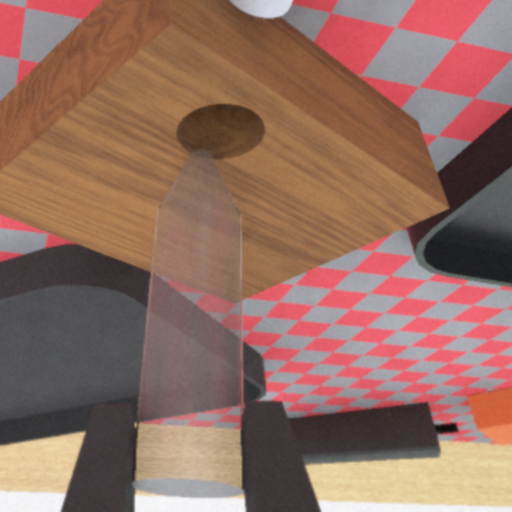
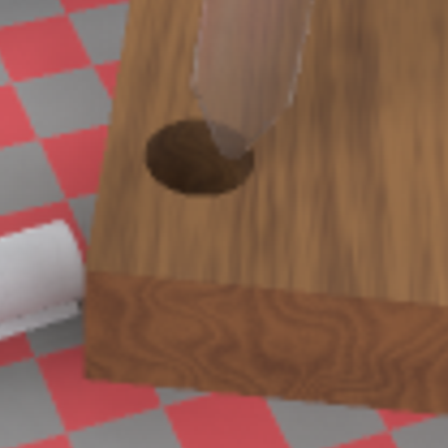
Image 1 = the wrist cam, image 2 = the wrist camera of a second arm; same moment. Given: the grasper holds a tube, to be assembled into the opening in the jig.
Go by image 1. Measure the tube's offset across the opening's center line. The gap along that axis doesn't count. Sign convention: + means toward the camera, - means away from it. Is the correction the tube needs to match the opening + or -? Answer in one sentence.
The correction is +.
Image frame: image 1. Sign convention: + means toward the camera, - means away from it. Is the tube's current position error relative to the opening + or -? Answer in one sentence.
The error is -.
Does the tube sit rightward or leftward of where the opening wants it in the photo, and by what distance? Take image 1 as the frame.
Leftward, 4.2 mm
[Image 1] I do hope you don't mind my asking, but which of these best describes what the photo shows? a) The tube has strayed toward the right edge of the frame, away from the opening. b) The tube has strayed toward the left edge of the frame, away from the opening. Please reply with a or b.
b
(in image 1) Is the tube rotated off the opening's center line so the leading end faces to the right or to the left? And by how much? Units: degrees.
4 deg right
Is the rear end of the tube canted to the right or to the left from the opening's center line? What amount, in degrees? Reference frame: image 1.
4 deg left
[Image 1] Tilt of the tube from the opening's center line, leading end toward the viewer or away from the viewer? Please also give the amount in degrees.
1 deg toward
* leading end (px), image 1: (201, 154)
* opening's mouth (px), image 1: (220, 132)
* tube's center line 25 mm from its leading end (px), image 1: (196, 270)
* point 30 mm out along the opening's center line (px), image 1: (230, 270)
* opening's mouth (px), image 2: (199, 157)
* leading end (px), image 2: (231, 149)
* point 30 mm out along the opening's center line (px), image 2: (210, 14)
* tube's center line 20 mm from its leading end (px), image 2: (247, 60)
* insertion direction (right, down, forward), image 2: [-0.05, 0.66, 0.75]
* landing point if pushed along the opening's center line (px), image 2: (229, 163)
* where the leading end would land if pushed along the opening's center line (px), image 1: (200, 142)
